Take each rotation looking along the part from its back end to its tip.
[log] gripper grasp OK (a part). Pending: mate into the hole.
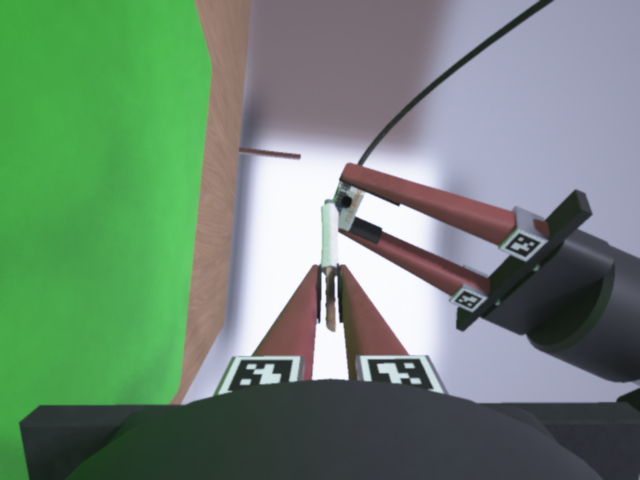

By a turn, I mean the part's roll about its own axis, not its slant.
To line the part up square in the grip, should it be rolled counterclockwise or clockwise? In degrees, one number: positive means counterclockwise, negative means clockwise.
-21
